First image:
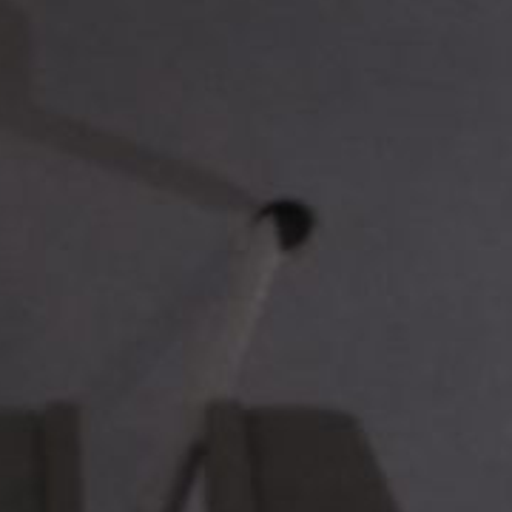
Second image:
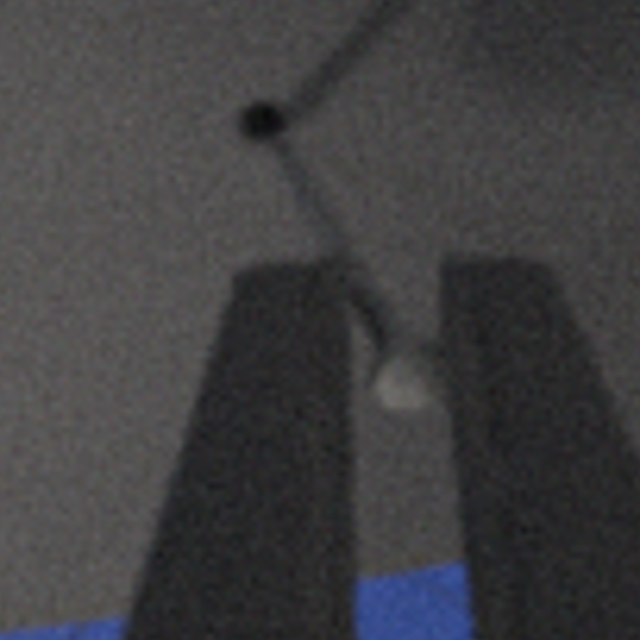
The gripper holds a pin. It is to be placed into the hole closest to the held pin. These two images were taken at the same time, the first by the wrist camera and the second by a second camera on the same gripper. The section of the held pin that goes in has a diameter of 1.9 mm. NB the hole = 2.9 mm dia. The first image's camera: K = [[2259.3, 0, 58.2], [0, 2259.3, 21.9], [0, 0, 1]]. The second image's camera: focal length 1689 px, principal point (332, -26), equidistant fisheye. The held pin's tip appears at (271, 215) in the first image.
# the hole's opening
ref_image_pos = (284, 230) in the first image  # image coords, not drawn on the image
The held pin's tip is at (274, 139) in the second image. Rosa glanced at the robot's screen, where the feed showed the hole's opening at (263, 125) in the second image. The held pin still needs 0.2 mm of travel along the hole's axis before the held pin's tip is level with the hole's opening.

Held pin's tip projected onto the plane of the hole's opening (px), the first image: (271, 213)
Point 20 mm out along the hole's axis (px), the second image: (254, 303)
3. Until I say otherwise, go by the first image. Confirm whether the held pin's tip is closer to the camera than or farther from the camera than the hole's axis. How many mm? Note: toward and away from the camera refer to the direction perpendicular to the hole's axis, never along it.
Closer, 1.1 mm
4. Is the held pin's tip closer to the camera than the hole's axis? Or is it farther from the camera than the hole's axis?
Closer
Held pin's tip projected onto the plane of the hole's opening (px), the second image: (274, 137)
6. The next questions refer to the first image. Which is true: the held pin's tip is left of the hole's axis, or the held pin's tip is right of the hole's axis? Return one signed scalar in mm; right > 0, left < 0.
-0.5
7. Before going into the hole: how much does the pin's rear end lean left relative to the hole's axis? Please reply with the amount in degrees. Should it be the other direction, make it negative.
17
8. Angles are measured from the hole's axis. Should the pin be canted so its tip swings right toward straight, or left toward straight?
Left
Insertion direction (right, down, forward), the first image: [-0.01, -0.41, 0.91]
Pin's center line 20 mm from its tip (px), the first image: (179, 457)
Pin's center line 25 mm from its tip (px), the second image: (396, 346)
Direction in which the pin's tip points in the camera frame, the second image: [-0.29, -0.37, 0.88]
